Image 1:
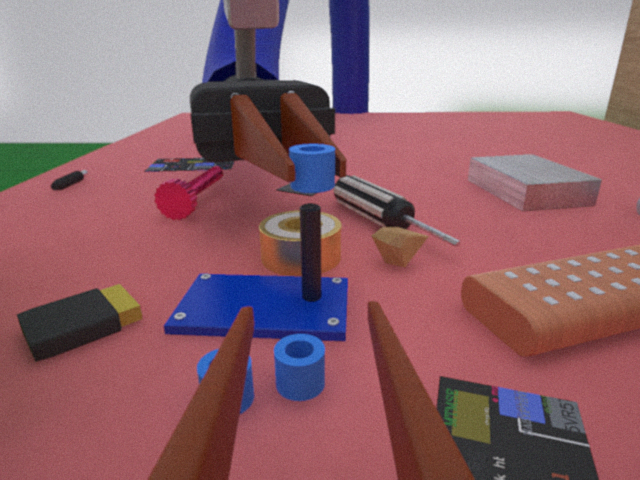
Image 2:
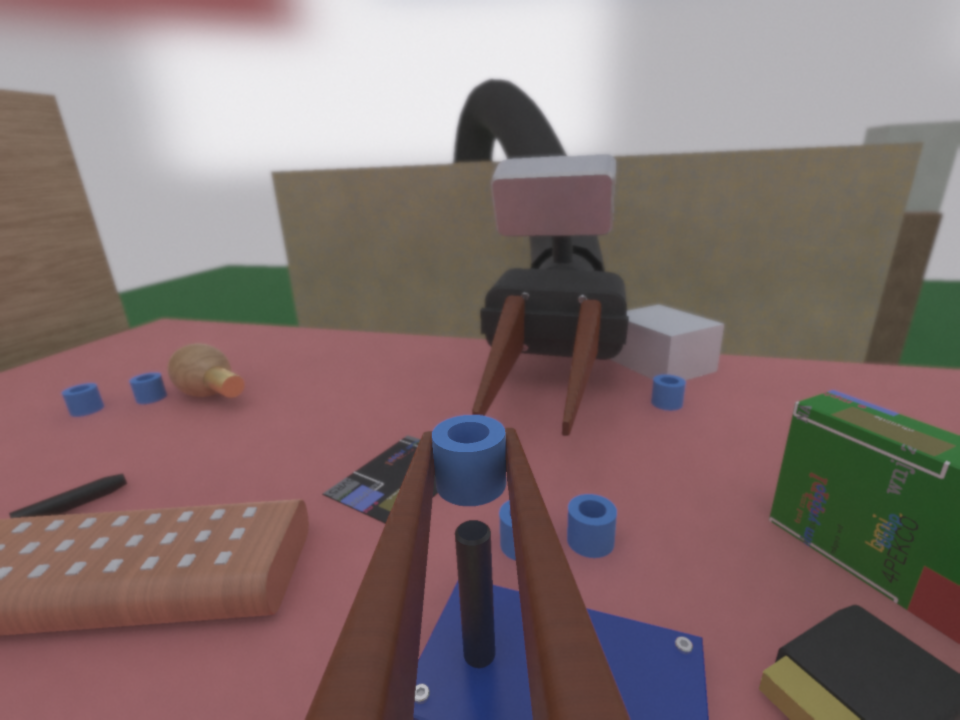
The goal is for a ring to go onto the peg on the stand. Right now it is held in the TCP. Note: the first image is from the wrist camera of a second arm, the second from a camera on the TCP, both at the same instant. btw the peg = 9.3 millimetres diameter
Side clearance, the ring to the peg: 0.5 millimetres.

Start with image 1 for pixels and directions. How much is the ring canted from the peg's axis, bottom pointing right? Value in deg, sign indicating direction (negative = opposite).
0.0
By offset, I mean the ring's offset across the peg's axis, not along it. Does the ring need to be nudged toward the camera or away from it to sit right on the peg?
Away from it
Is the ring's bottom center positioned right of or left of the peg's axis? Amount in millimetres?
1 mm right
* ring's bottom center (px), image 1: (312, 186)
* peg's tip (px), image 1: (310, 205)
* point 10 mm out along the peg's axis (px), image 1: (309, 183)
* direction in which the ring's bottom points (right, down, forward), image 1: [0.01, 0.92, 0.40]
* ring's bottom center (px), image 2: (471, 484)
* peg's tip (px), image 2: (472, 529)
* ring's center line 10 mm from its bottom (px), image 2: (469, 451)
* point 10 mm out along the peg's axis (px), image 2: (470, 497)
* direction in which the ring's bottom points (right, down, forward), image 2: [0.04, 0.93, 0.37]
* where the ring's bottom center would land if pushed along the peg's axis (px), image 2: (473, 516)
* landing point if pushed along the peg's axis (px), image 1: (313, 209)
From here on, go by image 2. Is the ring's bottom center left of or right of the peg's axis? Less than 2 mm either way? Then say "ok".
ok
